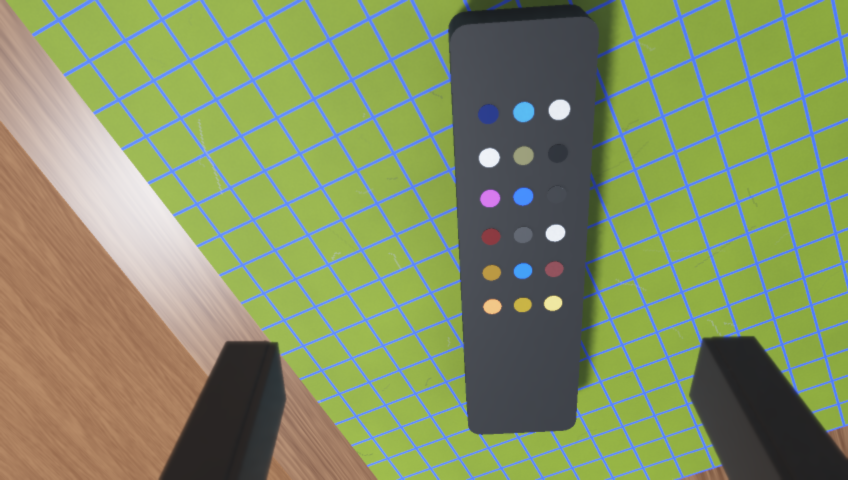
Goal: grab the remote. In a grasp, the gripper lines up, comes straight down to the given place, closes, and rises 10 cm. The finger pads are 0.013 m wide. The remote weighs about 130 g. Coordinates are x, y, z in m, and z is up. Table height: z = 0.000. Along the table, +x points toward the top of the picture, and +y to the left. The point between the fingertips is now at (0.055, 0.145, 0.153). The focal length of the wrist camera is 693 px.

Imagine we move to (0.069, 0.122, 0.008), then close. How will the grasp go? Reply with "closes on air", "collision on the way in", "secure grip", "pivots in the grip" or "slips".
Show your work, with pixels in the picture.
Open fingertips: (420, 58) and (625, 56)
Their height above the table: 0.008 m
Way in: clear.
The fingers overlap it by 0.011 m from their tips.
Width at the pads: 0.048 m
Once gripped, the pads press on it head-on.
Weight: about 130 g
Center of mass: (519, 249), 0.076 m horizontally from the middle of where it's gripped
The pads can hold that.
Answer: secure grip

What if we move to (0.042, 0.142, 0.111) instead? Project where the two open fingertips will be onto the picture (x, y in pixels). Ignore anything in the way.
(334, 295) and (635, 292)

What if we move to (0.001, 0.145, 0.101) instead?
(336, 394) and (591, 391)
